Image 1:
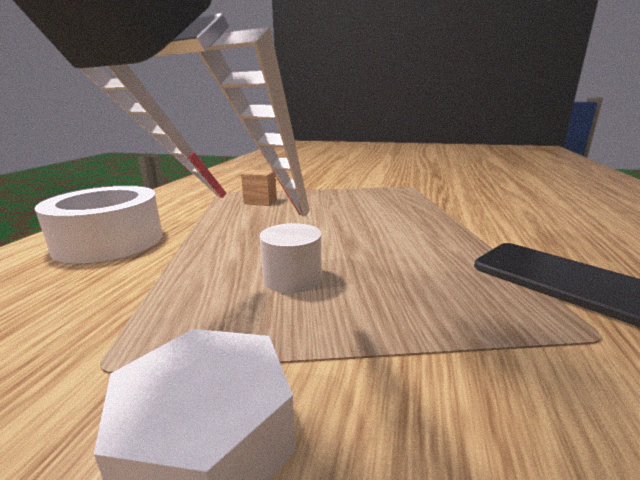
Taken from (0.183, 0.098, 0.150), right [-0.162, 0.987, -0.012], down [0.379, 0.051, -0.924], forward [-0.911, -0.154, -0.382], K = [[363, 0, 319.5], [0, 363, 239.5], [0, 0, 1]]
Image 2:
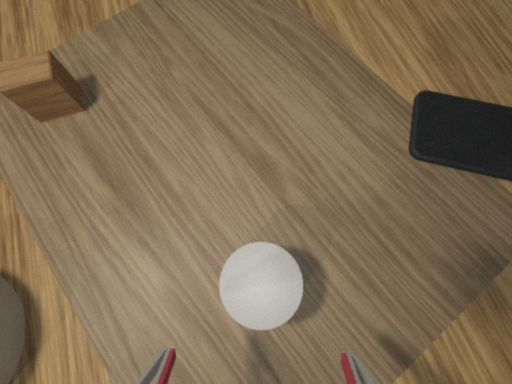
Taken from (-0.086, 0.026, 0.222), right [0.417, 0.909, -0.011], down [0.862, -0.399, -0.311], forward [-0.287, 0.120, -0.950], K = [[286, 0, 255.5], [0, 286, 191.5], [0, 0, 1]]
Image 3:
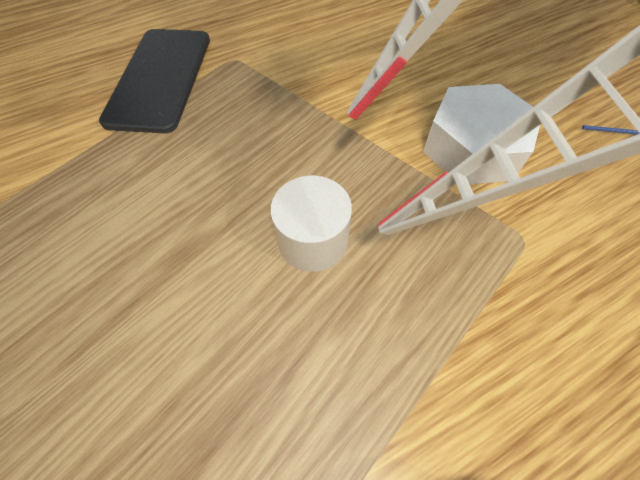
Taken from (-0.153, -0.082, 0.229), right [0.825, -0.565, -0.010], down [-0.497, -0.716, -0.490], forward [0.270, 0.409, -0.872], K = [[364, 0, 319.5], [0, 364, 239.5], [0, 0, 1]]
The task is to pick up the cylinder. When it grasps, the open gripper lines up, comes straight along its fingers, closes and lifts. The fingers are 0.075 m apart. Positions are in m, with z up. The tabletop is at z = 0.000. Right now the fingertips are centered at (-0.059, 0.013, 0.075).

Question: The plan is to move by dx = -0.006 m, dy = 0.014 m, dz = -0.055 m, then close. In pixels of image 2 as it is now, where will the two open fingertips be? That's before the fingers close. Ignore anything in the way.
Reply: (216, 315) and (332, 318)

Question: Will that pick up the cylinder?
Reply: No

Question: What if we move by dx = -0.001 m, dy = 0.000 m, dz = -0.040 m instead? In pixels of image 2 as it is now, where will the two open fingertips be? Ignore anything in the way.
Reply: (193, 335) and (321, 338)

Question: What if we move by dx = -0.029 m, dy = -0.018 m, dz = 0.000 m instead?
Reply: (120, 307) and (277, 310)
